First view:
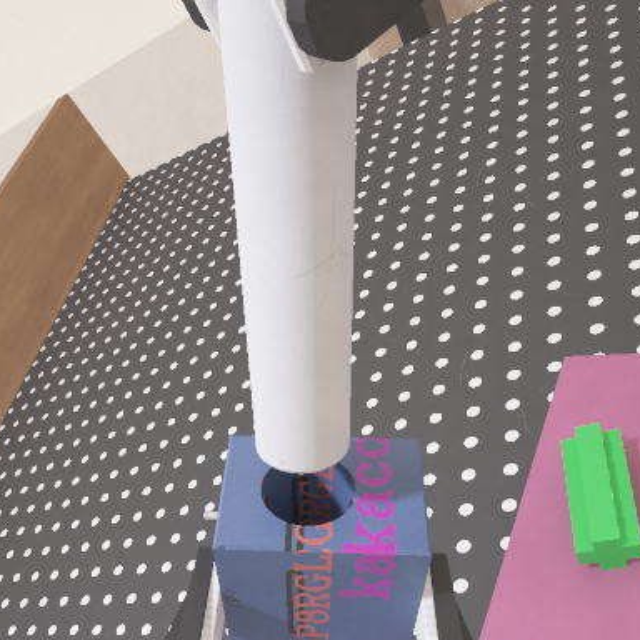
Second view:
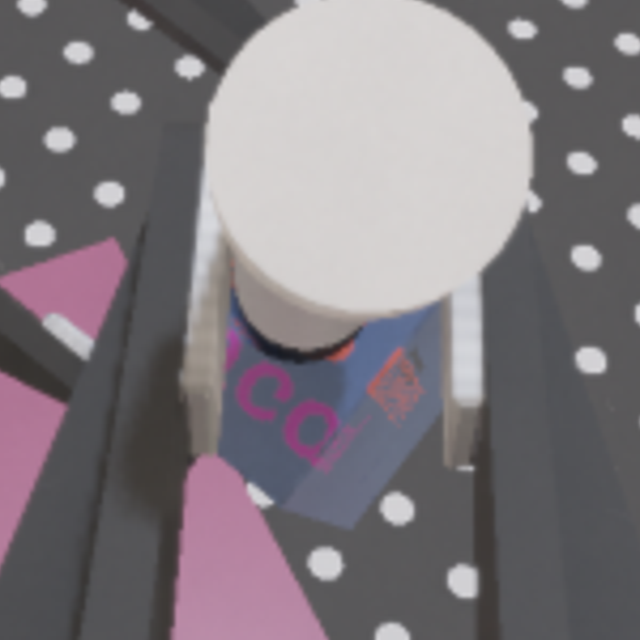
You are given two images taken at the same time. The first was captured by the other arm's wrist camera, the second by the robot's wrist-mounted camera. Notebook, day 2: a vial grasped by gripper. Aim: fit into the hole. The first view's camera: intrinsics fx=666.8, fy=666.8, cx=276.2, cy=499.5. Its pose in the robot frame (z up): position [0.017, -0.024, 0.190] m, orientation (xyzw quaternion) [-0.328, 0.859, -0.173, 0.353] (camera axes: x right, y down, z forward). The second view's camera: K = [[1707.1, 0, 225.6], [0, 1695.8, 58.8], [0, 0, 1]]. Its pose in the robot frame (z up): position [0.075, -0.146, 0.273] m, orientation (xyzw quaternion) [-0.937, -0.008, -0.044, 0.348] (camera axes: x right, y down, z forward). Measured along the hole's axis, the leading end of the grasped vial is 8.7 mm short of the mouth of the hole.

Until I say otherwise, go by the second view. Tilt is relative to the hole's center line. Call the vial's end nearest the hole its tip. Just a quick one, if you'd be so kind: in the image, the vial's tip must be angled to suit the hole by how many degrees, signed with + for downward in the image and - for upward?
+5°

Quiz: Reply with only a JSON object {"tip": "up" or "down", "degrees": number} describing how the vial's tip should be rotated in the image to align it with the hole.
{"tip": "down", "degrees": 5}

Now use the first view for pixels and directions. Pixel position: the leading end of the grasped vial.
(302, 448)

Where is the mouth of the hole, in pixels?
(308, 488)

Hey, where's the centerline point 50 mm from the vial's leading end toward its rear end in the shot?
(291, 112)

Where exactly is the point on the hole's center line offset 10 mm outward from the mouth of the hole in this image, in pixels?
(308, 448)

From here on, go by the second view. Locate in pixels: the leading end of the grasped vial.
(305, 278)

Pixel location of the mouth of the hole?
(300, 290)

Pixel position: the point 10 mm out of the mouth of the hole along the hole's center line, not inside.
(289, 276)

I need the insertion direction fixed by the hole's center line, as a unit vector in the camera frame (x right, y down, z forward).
[0.16, 0.29, 0.94]

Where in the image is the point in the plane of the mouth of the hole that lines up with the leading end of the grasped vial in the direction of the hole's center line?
(314, 291)

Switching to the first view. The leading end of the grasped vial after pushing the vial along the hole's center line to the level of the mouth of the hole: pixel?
(303, 482)
